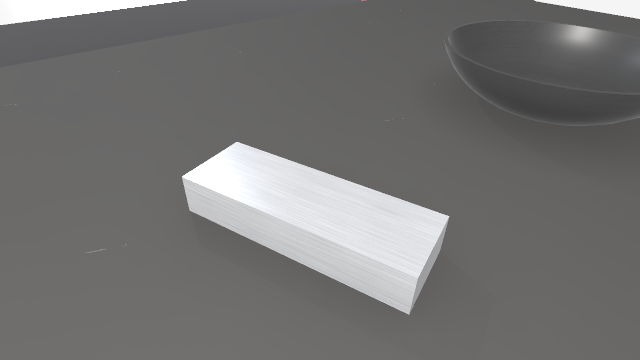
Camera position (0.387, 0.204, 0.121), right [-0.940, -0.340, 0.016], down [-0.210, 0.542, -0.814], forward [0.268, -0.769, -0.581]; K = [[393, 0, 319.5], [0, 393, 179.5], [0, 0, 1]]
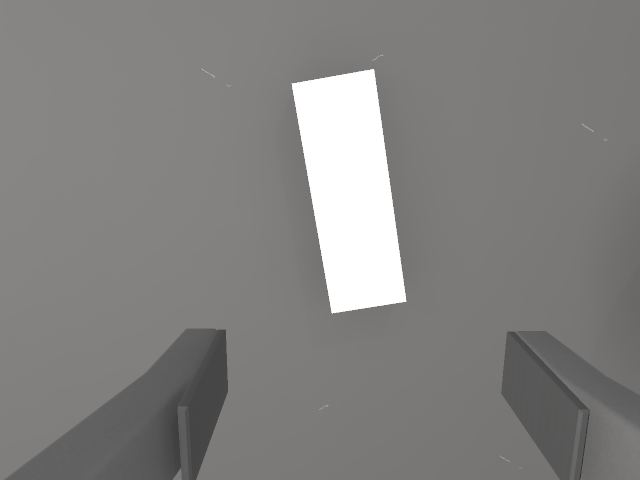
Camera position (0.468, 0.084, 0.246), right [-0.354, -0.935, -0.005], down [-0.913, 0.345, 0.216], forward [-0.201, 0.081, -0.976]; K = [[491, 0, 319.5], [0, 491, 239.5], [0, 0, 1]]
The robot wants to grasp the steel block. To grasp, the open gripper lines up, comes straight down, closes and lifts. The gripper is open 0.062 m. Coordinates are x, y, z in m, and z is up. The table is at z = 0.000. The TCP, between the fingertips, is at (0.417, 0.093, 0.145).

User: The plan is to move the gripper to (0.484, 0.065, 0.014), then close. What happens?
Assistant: It swings in the fingers, since they grip too far from its center of mass.

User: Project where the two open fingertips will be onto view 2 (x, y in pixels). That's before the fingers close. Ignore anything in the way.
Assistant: (281, 80) and (418, 81)

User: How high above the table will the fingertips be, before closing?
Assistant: 0.014 m

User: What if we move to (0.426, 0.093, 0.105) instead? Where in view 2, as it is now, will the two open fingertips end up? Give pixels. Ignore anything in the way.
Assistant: (241, 275) and (447, 276)

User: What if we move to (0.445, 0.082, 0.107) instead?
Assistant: (248, 203) and (465, 204)

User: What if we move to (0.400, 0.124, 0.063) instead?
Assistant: (212, 330) and (367, 331)

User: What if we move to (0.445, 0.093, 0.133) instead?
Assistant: (191, 237) and (452, 238)

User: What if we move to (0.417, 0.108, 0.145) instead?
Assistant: (167, 381) and (440, 383)

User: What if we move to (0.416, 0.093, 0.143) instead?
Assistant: (231, 361) and (501, 363)
